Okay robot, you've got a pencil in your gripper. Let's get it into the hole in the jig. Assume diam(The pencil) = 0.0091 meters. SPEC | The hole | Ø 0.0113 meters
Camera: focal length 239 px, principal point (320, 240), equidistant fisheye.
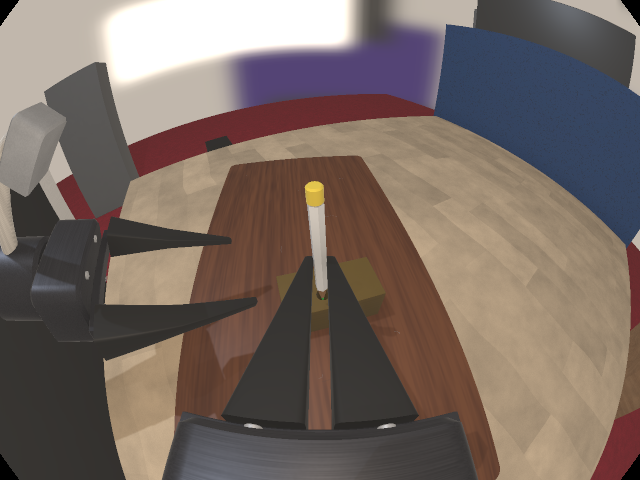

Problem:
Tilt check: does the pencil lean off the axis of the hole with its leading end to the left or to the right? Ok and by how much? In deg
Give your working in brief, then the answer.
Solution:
Leading end at (322, 299)
50 mm back along its center line: (319, 258)
If it were straight, that would be at (323, 257)
The difference has a component of 3.9 px to the left
At about 1.6 px/mm, that's 3.9 / 1.6 = 2.4 mm
Its top leans asin(2.4 / 50) = 3° that way, so its leading end points to the right
Final answer: 3 degrees right

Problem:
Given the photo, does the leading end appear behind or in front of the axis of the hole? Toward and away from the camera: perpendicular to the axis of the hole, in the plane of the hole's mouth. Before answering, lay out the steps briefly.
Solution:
Leading end at (322, 299), hole at (323, 294)
Gap along the axis ≈ 6.3 mm
Pushed straight in, it lands at (322, 303)
Its miss has a component of 9.1 px toward the viewer
Scale that way ≈ 1.03 px/mm
Offset = 9.1 / 1.03 = 8.8 mm
Final answer: In front

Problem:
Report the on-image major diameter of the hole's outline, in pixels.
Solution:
14

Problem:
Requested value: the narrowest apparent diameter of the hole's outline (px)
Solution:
11

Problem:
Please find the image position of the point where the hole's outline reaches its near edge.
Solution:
(322, 300)

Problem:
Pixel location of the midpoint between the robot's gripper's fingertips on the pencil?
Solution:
(319, 258)

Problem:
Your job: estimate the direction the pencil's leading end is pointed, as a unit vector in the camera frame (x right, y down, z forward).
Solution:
[0.05, 0.71, 0.71]

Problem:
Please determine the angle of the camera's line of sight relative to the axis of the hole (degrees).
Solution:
33
